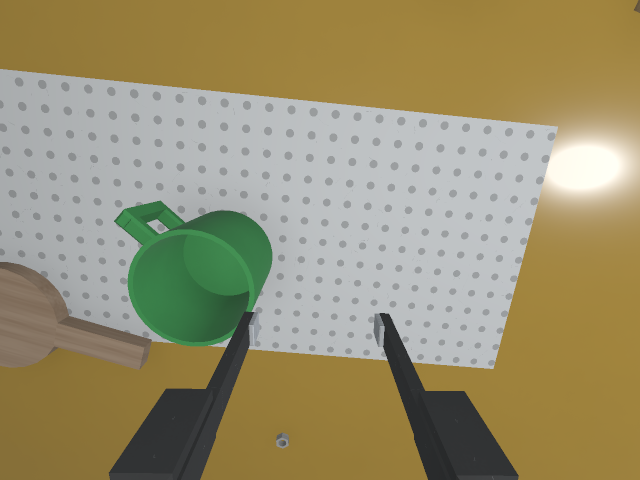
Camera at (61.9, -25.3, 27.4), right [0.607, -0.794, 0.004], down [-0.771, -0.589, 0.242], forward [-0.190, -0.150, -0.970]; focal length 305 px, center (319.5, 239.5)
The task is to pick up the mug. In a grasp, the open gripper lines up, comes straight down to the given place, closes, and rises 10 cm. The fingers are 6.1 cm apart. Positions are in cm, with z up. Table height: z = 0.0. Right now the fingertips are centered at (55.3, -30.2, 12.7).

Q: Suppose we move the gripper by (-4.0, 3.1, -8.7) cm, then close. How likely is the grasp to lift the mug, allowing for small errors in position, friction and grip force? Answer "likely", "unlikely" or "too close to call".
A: likely
